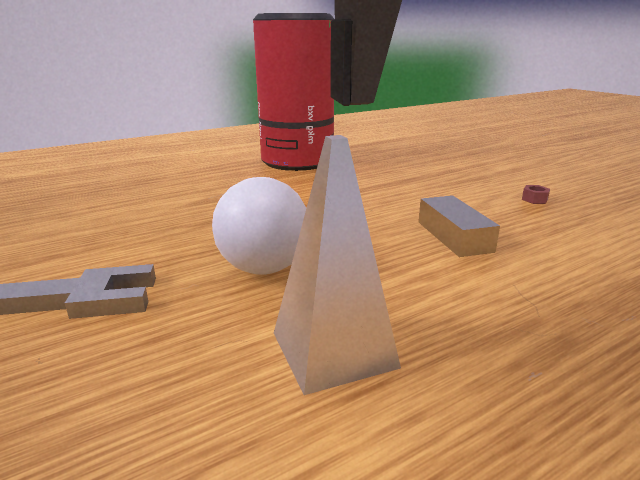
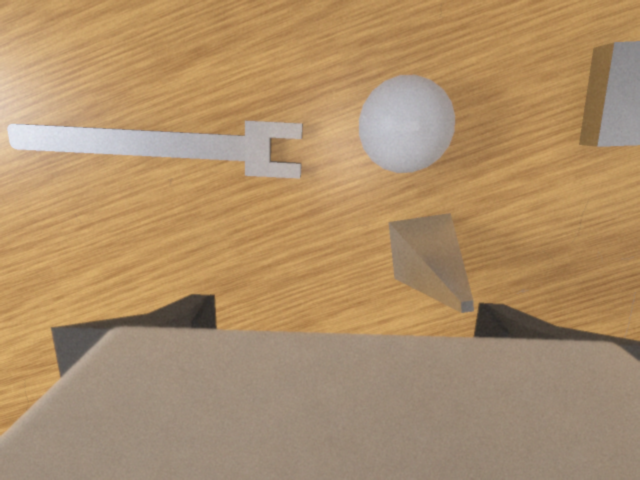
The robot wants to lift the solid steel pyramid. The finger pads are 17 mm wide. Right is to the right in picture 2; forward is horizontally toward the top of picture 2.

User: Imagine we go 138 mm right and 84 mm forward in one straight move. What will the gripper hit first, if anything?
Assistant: Nothing
